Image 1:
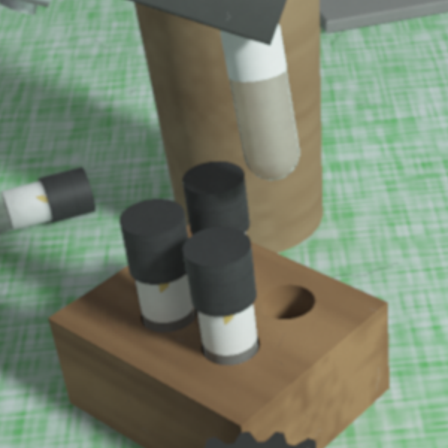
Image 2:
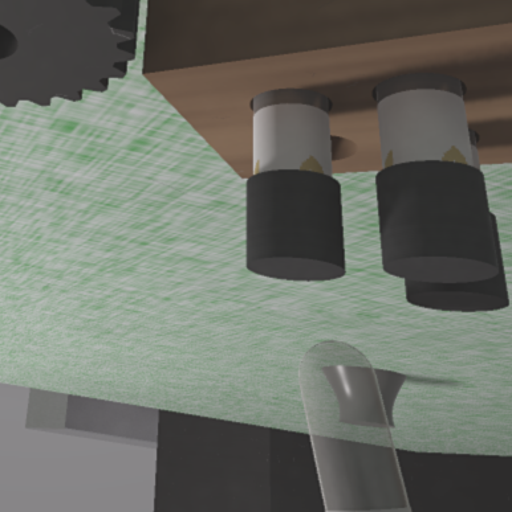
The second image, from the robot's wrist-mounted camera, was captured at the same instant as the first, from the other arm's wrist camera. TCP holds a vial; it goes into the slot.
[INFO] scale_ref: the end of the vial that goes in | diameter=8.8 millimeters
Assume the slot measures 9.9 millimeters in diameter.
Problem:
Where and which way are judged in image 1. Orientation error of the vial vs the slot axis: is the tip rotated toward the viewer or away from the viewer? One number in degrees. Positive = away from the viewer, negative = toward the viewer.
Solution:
-10
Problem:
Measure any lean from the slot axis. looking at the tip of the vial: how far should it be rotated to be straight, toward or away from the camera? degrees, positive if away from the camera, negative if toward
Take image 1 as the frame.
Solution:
+10°
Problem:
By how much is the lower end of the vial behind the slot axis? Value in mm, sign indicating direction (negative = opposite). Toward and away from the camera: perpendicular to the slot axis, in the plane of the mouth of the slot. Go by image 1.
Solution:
0
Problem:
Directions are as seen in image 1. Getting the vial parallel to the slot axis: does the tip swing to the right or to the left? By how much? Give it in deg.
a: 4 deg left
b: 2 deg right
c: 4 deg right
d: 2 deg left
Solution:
a
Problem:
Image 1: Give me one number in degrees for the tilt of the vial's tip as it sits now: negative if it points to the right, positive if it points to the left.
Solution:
-4°
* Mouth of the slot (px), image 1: [287, 301]
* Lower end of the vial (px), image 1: [275, 177]
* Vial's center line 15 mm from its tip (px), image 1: [260, 87]
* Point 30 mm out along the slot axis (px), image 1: [273, 151]
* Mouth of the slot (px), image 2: [319, 148]
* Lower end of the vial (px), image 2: [328, 341]
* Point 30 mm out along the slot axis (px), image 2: [330, 383]
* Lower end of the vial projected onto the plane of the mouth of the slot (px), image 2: [319, 148]
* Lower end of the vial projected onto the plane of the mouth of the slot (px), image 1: [287, 302]
